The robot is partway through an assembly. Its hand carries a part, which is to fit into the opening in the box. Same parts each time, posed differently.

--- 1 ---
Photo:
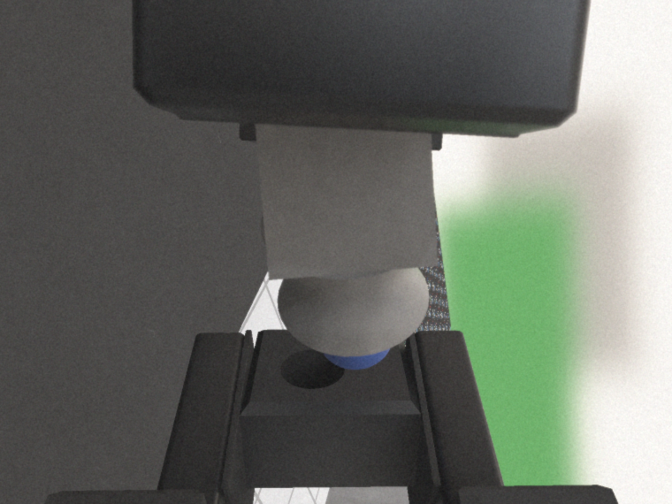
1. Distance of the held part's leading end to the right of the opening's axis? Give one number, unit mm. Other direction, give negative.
6.3
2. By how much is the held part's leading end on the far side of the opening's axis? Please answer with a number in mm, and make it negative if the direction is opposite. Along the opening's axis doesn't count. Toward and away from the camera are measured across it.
-9.1
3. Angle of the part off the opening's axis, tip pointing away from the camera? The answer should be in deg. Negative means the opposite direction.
19
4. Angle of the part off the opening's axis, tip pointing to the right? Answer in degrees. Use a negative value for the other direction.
4
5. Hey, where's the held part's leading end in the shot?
[355, 340]

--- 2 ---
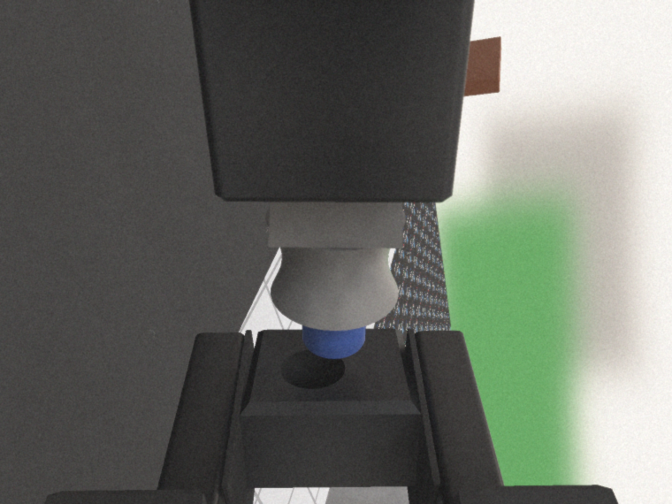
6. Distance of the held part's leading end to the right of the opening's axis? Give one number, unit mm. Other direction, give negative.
3.4
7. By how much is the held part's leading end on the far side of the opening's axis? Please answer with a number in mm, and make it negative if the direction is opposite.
-0.1
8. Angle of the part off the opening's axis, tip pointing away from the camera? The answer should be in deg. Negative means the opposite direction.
8
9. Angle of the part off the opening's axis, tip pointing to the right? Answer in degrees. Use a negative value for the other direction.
-1
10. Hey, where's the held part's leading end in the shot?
[333, 338]

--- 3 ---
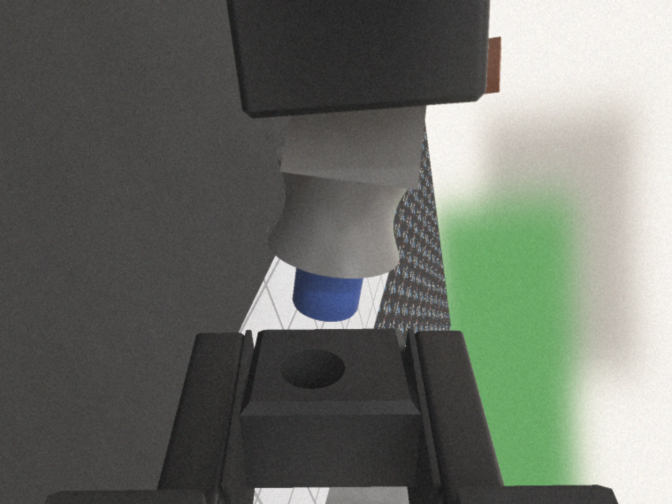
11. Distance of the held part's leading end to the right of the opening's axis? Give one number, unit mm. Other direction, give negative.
2.1
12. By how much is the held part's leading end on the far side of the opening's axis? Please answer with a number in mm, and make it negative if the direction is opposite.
-1.6
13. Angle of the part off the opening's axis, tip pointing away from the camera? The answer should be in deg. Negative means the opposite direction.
0
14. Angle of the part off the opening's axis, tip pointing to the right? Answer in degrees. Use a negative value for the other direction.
-8
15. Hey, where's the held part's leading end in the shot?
[324, 304]

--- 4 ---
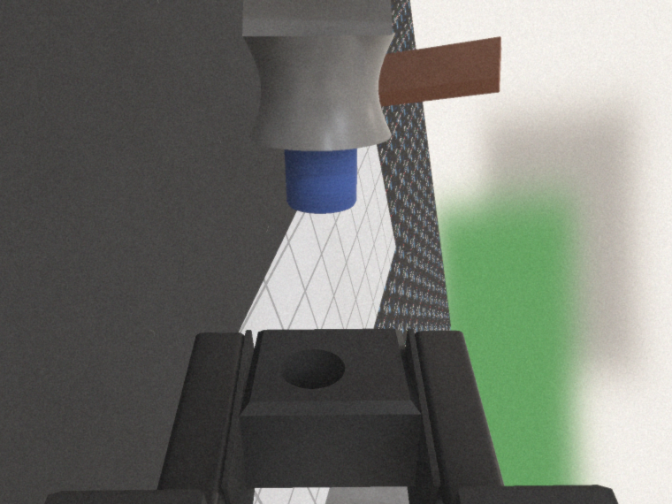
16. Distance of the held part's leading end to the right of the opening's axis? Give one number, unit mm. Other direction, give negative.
1.8
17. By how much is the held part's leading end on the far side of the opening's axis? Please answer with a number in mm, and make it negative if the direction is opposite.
0.9
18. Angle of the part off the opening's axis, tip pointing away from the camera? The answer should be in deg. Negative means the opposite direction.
0
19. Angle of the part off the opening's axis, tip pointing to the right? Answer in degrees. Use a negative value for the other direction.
0
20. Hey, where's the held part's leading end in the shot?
[321, 202]

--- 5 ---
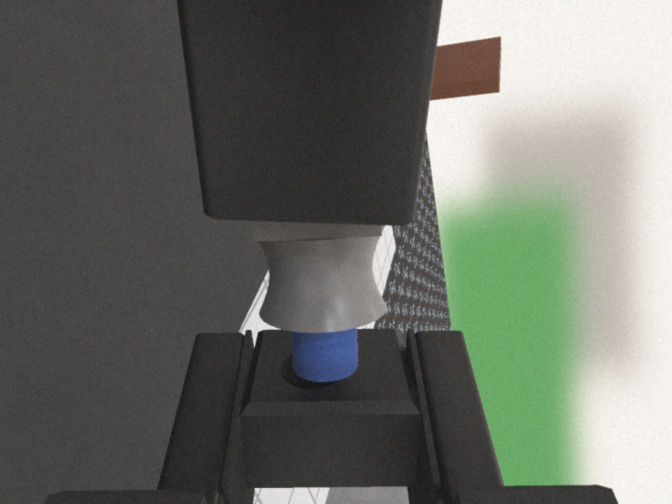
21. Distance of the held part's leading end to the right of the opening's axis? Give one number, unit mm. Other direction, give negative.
2.0
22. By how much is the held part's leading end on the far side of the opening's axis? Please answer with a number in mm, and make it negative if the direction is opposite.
-4.1
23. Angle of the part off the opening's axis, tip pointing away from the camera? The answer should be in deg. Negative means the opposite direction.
-11
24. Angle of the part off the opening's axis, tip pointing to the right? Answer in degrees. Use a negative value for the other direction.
2
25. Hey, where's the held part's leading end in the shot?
[325, 367]

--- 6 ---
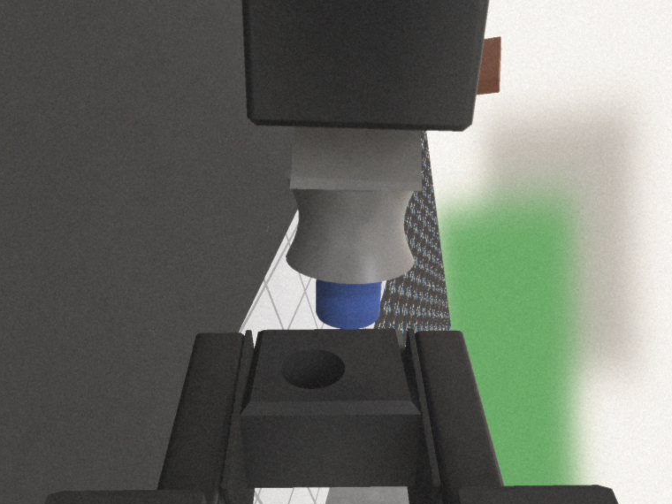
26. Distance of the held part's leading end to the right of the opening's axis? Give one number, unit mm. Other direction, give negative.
5.5
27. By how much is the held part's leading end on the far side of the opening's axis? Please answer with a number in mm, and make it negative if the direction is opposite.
0.1
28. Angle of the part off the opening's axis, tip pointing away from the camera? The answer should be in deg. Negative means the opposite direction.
-3
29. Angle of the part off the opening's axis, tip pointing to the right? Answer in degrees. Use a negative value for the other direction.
-1
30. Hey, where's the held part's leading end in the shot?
[347, 314]

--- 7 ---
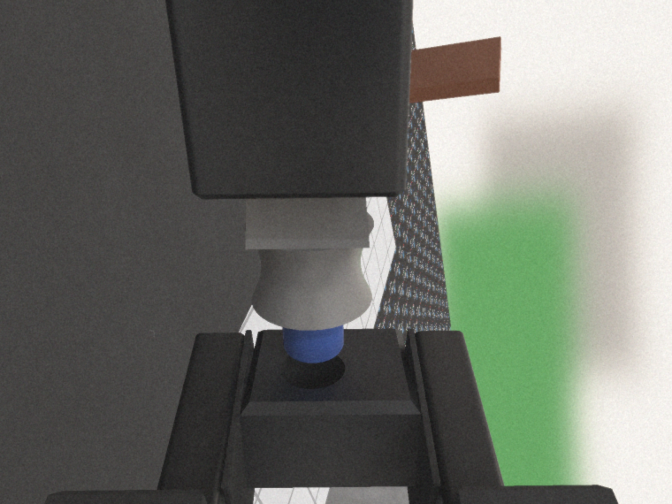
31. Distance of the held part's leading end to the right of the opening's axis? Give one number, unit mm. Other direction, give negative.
0.2
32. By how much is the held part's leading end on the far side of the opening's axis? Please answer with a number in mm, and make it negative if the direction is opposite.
2.6
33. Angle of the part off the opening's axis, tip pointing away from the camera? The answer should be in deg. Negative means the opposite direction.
2
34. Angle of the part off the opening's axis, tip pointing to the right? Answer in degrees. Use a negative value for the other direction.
0
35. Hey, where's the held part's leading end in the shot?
[313, 344]

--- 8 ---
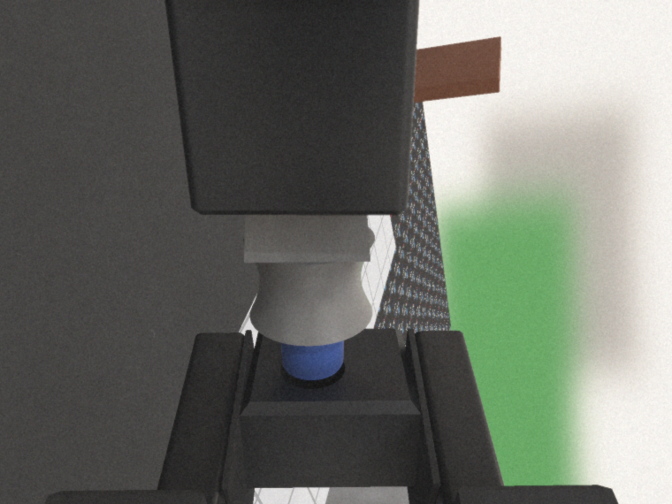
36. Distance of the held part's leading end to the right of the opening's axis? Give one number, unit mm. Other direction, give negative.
0.0
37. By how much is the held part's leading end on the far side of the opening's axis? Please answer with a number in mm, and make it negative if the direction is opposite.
0.0
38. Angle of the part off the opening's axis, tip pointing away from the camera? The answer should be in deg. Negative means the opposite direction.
0
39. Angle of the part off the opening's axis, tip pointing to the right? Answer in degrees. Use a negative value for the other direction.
0
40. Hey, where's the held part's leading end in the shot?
[312, 361]
